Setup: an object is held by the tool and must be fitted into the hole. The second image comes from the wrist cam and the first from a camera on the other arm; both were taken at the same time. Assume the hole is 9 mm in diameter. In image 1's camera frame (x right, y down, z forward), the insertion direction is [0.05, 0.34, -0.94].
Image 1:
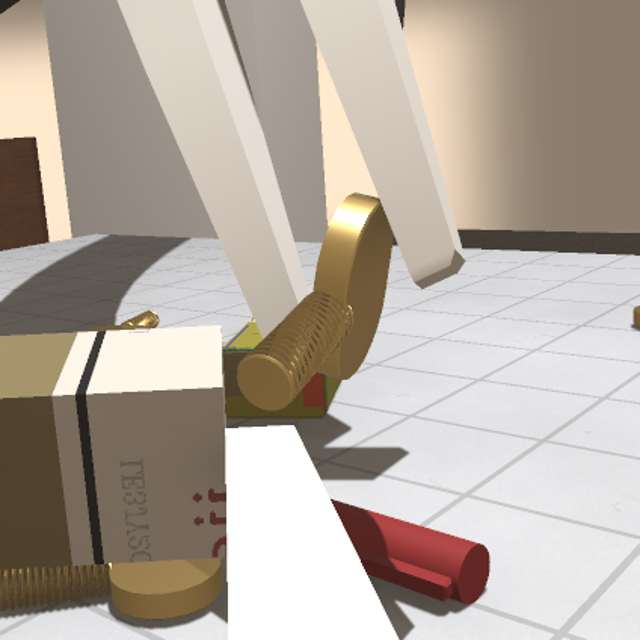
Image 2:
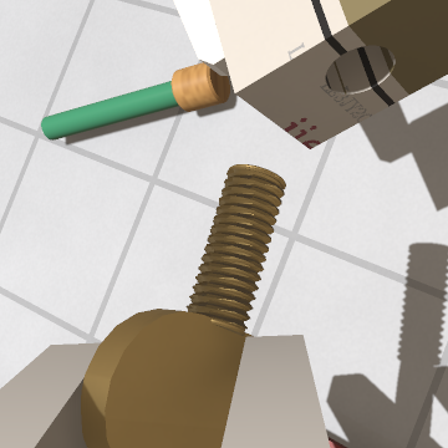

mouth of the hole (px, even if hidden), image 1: (108, 400)
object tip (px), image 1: (263, 384)
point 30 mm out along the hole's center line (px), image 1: (131, 314)
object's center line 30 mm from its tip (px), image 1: (353, 287)
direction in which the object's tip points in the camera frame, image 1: [-0.44, 0.42, -0.79]
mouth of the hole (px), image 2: (360, 70)
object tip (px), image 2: (257, 176)
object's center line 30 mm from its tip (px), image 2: (191, 407)
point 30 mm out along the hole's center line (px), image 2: (441, 289)
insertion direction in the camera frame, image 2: [-0.27, -0.87, 0.42]
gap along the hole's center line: 5.5 mm
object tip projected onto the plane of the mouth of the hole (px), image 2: (248, 141)
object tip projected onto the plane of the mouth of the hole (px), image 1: (266, 403)
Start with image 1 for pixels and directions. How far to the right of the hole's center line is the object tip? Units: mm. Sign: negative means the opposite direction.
18.0
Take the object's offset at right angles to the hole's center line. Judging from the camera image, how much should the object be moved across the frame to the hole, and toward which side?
18.0 mm toward the left
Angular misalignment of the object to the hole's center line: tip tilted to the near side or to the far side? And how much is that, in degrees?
far side, 11.3°
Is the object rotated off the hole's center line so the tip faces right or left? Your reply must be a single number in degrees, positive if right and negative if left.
-28.1
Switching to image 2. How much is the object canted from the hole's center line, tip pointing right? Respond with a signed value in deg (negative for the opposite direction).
29.9
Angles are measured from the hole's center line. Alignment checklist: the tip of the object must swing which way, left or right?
left
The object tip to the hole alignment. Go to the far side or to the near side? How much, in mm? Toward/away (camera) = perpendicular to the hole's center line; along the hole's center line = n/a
near side, 7.5 mm
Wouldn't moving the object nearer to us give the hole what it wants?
Yes
